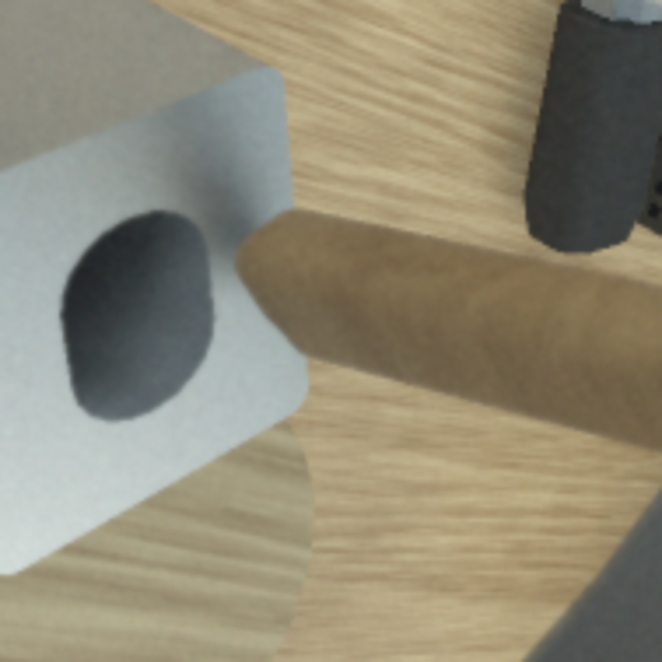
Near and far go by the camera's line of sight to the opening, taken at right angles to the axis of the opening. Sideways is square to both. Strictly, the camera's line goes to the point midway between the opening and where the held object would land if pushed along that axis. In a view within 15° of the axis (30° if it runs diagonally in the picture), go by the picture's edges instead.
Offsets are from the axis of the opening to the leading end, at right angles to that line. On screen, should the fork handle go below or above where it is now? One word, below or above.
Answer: below

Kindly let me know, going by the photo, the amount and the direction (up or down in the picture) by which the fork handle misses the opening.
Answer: Up, 6.8 mm

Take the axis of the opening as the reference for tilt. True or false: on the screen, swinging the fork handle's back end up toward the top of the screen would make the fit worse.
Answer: True

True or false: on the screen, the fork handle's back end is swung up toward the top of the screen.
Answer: True

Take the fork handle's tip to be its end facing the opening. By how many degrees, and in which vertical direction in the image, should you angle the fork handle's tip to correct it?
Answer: 12° up

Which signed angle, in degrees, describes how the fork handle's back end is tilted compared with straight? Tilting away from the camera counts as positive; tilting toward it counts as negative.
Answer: -9°

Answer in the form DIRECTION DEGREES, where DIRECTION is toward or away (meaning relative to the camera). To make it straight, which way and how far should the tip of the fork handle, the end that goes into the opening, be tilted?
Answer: toward 9

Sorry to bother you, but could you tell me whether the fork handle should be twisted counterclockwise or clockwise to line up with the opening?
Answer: Clockwise

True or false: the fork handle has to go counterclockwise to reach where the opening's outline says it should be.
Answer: False.

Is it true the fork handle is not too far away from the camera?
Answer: No

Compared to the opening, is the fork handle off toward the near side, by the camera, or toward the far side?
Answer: Toward the far side, 5.4 mm.
